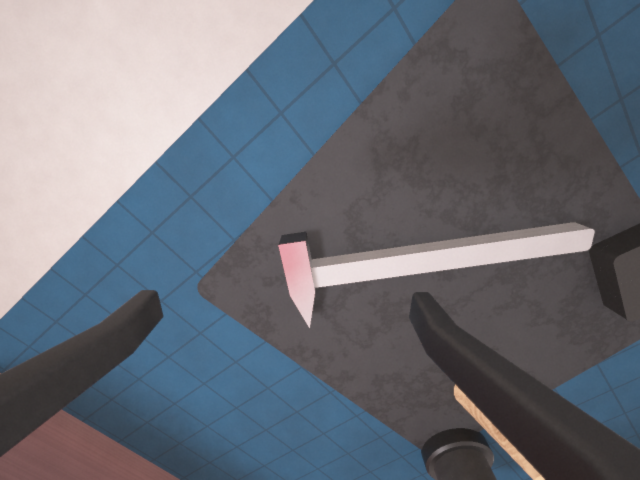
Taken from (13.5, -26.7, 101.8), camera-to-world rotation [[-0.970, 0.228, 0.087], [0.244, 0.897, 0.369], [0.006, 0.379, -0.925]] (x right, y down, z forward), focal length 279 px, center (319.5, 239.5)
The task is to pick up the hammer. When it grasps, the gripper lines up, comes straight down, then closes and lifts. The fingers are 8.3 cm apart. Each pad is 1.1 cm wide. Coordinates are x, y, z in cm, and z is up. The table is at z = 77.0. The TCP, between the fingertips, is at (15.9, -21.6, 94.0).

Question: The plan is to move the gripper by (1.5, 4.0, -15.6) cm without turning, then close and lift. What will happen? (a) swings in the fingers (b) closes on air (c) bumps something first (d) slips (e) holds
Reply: e
